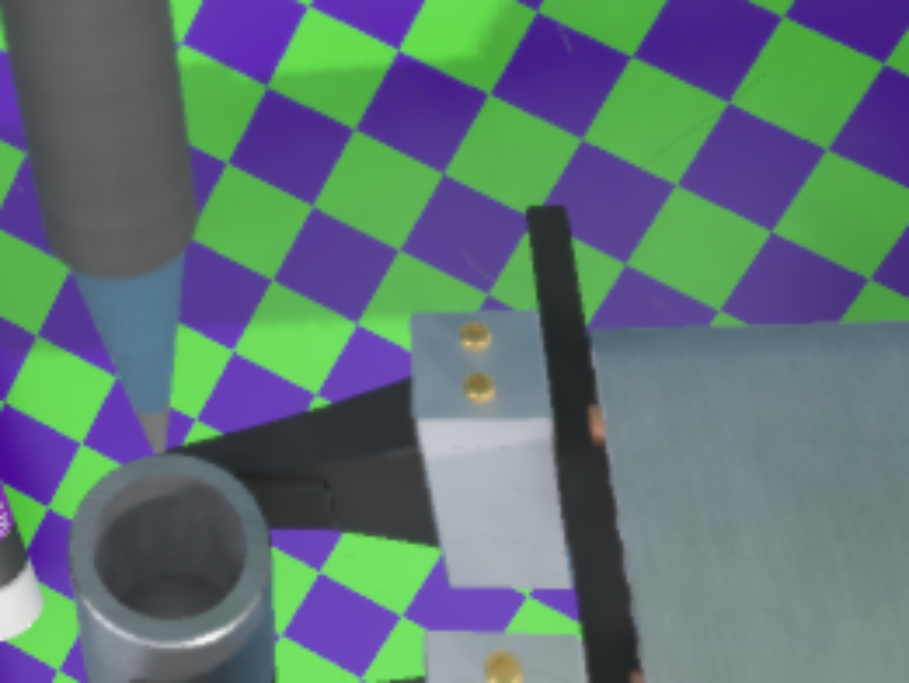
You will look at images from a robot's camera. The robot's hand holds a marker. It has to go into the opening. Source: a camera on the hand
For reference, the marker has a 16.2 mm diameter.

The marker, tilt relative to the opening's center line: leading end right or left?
Right
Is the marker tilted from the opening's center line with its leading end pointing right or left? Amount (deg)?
Right, 2.5°
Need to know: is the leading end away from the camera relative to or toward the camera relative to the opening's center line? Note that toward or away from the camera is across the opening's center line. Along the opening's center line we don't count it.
Toward
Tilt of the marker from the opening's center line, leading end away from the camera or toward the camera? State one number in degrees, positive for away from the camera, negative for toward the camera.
-1.0
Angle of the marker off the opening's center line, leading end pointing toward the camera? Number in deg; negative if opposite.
1.0
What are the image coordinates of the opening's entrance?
(168, 543)
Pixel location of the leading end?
(158, 447)
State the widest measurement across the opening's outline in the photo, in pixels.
156 px
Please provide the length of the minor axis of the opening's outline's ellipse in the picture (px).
146 px
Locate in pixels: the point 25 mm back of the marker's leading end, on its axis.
(134, 304)
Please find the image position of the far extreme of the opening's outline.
(161, 473)
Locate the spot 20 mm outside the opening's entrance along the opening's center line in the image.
(159, 448)
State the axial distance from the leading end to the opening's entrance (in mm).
24.6 mm
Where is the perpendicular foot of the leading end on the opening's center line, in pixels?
(157, 424)
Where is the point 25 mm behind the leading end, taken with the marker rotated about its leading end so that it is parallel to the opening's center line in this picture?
(145, 306)
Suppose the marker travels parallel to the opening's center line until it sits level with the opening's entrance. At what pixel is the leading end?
(170, 566)
